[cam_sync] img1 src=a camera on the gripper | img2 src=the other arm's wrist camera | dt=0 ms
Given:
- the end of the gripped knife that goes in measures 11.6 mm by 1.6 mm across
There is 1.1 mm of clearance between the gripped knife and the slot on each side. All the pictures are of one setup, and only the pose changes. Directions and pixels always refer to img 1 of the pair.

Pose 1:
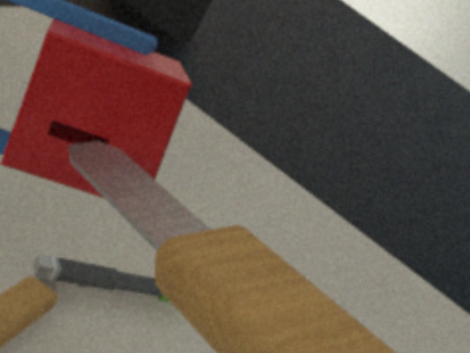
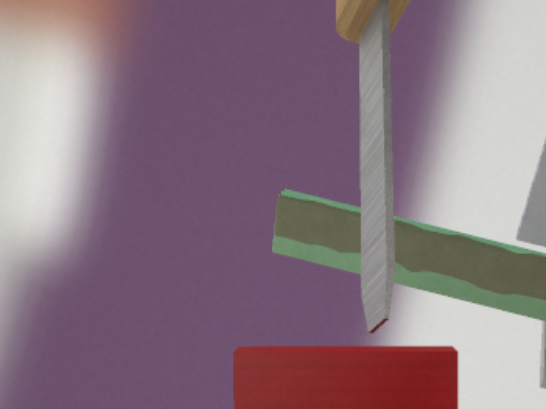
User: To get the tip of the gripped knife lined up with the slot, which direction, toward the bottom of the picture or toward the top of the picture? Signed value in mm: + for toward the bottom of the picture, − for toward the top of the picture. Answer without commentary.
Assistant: -1.1
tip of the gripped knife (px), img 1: (83, 144)
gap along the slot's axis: 3.4 mm

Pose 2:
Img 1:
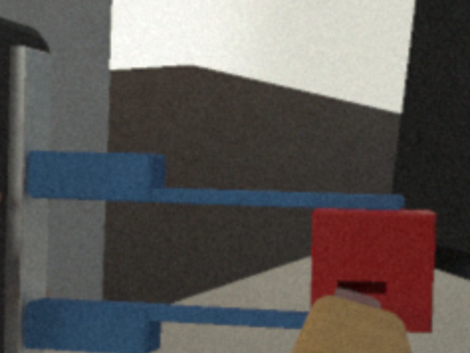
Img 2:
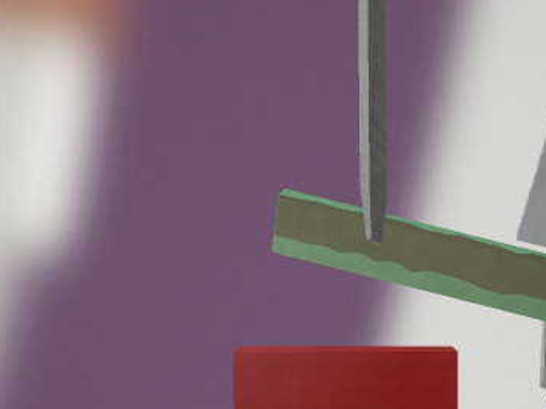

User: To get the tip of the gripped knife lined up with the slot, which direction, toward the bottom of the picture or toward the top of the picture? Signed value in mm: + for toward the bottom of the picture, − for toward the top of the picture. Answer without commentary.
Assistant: 0.0
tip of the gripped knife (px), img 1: (357, 294)
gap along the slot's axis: 17.5 mm
